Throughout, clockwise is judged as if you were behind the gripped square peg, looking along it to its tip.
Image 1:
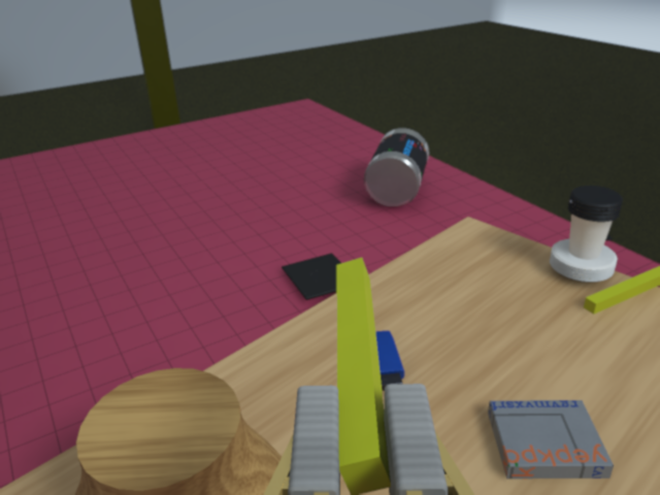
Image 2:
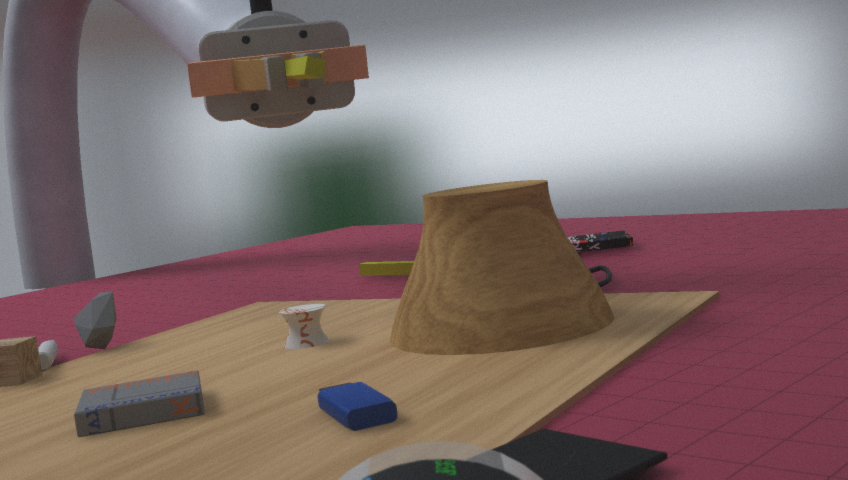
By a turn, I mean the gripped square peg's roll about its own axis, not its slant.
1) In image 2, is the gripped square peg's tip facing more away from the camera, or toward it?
Toward
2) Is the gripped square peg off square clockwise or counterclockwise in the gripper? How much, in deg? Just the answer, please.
Counterclockwise, 17°
